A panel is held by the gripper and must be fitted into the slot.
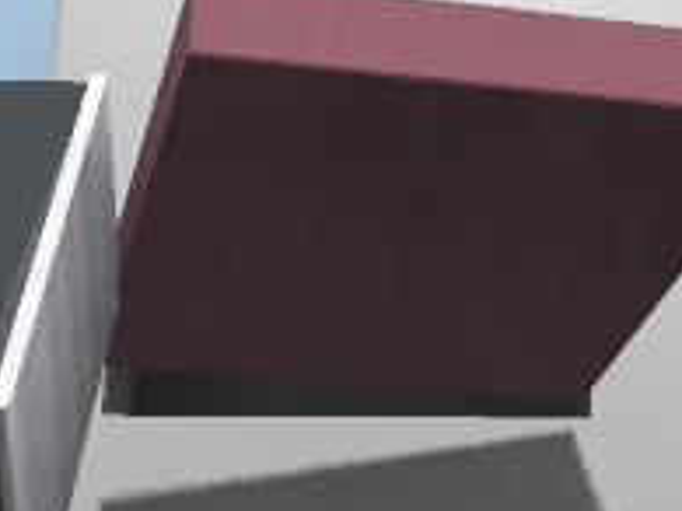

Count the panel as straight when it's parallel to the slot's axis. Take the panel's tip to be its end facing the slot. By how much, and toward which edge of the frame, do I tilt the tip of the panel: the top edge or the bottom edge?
9.5° toward the top edge

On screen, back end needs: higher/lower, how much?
Lower, 9.5°

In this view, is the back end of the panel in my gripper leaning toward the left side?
No

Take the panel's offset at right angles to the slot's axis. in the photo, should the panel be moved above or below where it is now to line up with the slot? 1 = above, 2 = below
1

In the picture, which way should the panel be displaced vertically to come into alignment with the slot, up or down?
Up
